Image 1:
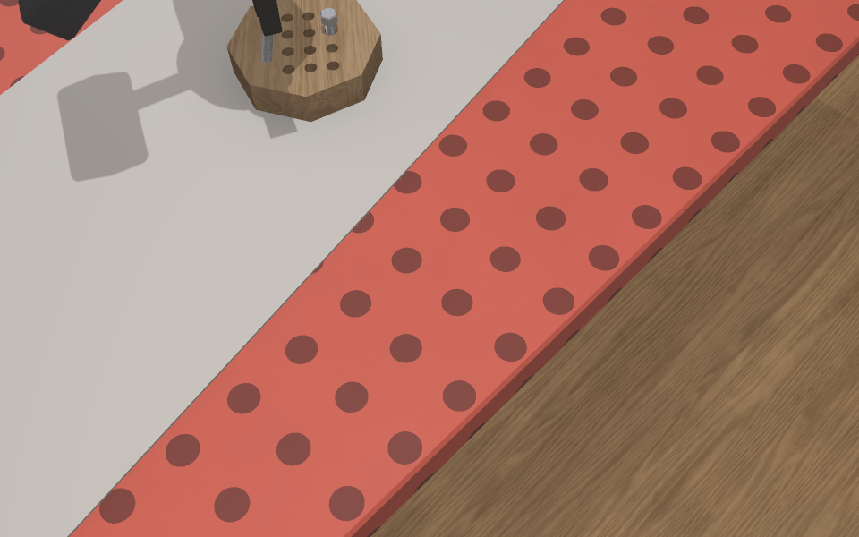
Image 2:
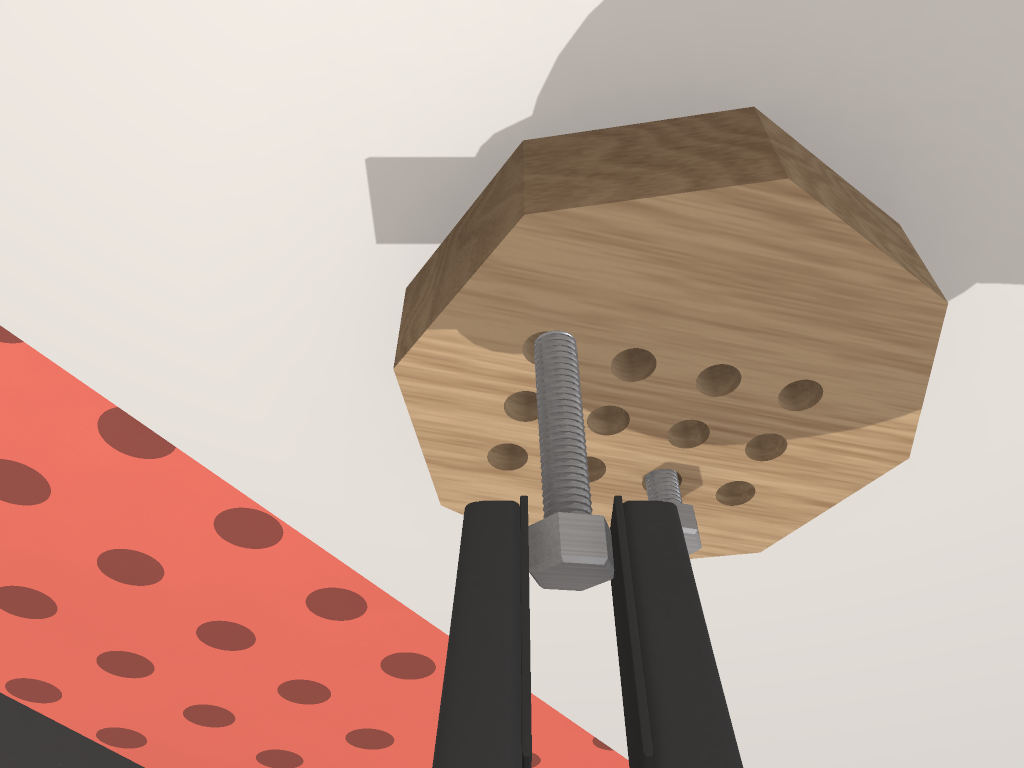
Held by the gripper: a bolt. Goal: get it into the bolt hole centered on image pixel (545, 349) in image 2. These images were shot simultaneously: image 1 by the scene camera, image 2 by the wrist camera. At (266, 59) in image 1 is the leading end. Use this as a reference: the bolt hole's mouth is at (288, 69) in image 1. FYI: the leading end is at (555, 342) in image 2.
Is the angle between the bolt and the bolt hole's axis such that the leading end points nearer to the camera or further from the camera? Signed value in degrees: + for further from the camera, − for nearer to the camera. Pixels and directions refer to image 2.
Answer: -12
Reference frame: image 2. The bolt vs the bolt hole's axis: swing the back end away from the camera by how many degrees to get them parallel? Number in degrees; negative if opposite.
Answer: -12
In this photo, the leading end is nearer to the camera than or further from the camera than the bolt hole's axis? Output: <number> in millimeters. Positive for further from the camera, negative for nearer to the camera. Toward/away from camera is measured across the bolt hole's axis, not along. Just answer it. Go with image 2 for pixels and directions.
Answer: -10.8
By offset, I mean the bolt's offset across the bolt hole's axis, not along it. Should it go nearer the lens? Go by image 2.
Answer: No
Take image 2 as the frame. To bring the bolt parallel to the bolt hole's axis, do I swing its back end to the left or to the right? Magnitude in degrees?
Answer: 1° left
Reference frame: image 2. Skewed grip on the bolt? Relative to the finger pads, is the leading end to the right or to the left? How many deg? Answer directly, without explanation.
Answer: 2° left
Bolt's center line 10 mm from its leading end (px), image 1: (267, 45)
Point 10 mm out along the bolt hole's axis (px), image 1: (285, 57)
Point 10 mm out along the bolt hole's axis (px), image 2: (547, 393)
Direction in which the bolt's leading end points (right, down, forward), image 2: [-0.03, -0.82, 0.57]
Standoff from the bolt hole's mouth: 11.1 mm
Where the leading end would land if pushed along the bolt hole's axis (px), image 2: (552, 293)
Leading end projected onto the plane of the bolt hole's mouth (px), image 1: (270, 73)
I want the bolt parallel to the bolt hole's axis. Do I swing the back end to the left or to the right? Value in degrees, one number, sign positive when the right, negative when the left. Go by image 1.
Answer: -12
